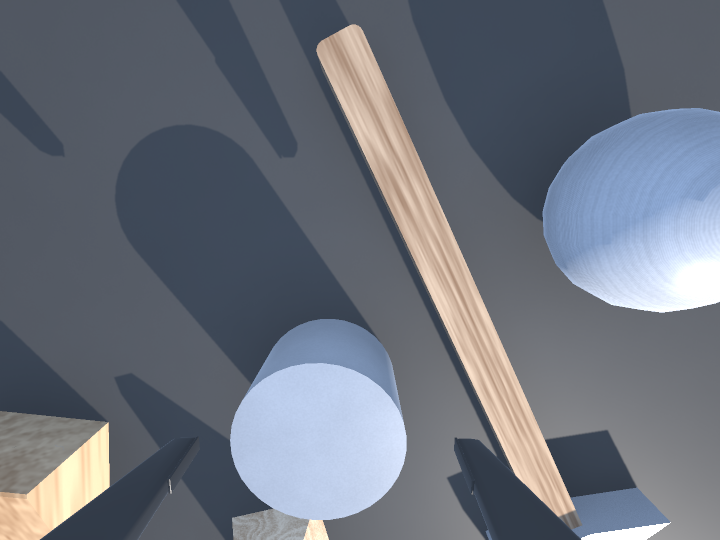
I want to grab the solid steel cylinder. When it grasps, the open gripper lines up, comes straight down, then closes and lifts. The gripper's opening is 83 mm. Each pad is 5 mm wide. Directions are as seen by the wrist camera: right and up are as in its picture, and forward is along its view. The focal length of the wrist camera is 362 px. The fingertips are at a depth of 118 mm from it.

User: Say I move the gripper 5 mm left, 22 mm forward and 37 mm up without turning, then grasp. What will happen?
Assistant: The fingers miss it, and close on air.
